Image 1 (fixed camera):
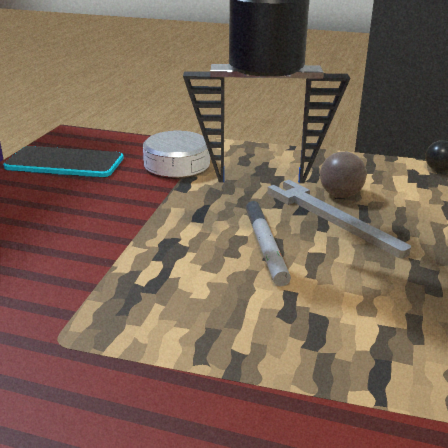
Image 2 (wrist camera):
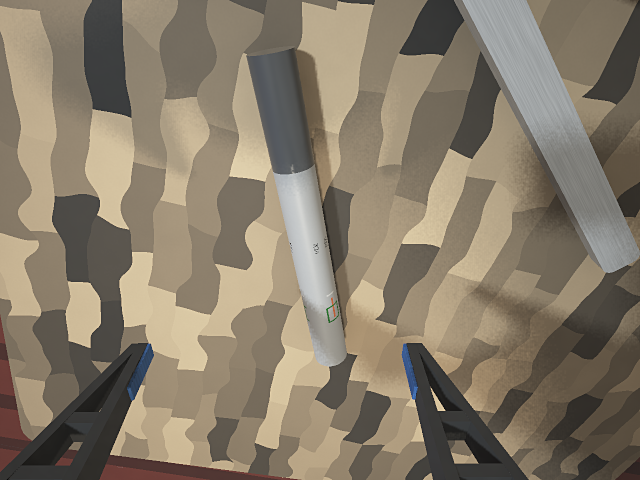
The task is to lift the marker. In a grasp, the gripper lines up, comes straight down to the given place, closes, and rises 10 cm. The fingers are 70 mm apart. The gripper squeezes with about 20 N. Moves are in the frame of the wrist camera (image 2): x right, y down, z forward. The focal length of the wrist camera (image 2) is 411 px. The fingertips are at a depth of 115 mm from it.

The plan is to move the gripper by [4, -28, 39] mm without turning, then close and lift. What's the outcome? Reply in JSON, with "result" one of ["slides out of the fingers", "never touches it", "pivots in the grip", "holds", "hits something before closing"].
{"result": "never touches it"}

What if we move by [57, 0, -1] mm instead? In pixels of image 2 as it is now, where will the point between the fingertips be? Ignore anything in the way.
[481, 350]

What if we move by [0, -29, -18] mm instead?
[270, 247]

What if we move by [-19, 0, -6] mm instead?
[204, 355]

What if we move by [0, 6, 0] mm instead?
[278, 370]
